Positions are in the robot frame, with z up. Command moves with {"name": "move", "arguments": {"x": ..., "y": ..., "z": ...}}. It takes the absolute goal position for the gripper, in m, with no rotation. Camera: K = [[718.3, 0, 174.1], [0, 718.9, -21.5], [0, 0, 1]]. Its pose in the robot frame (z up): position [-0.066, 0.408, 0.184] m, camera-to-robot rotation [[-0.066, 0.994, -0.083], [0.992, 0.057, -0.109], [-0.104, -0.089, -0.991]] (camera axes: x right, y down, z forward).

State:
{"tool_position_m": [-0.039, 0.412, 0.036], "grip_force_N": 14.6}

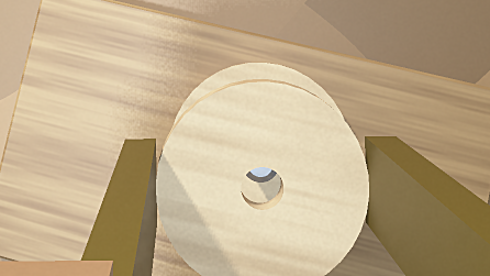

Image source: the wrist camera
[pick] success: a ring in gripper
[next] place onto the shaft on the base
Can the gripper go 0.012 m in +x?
{"name": "move", "arguments": {"x": -0.027, "y": 0.412, "z": 0.036}}
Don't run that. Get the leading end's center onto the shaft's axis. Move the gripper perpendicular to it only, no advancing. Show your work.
Now at [-0.039, 0.412, 0.036]
Move by [-0.003, 0.000, 0.000]
x: -0.039 - 0.003 = -0.042
y: 0.412 + 0.000 = 0.412
z: 0.036 + 0.000 = 0.036
So: {"name": "move", "arguments": {"x": -0.042, "y": 0.412, "z": 0.036}}
